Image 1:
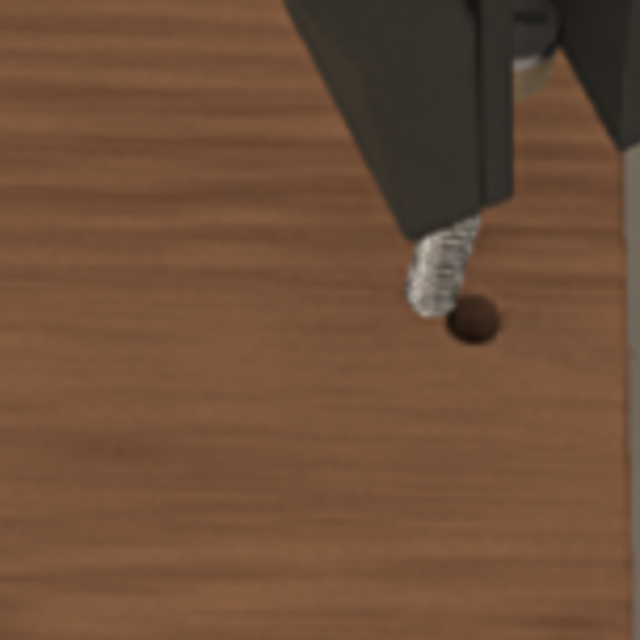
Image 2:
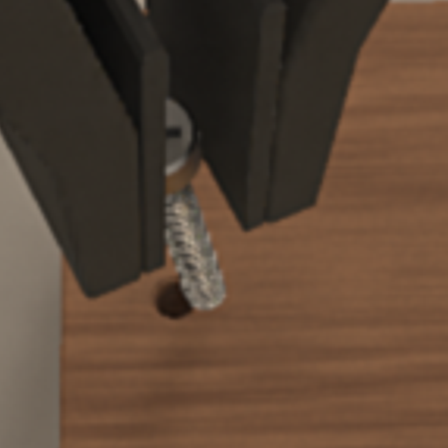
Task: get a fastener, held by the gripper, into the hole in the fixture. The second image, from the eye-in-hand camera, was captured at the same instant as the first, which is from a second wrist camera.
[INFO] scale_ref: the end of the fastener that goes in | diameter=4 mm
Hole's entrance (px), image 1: [474, 316]
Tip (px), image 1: [430, 294]
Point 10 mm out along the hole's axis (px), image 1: [480, 251]
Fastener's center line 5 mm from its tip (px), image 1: [439, 258]
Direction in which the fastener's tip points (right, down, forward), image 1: [-0.17, 0.40, 0.90]
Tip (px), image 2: [206, 292]
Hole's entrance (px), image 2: [174, 298]
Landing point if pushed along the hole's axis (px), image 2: [207, 302]
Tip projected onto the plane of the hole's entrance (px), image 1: [429, 309]

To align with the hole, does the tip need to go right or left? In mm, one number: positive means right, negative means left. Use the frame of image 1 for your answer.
3.3

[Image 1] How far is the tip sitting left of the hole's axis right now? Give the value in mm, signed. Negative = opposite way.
3.3

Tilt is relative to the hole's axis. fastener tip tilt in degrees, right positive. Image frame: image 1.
-6

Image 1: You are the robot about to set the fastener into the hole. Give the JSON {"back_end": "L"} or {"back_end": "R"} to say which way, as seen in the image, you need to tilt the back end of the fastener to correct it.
{"back_end": "L"}

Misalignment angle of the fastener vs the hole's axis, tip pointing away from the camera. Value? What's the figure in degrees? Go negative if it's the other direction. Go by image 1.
-3
